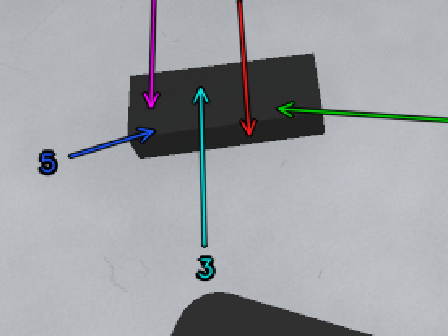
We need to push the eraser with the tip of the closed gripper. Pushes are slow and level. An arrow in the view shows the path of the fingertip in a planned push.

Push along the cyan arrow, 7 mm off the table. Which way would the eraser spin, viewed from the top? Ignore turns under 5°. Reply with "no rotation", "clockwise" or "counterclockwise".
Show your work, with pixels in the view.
The push goes from [204, 245] to [200, 88].
In the view, it goes mostly up.
The center of mass is at [228, 105]. Projected to the push's height, it's at [227, 101].
The push's line passes left of the center of mass.
Pushing up, left of the center of mass, turns it clockwise.
Answer: clockwise
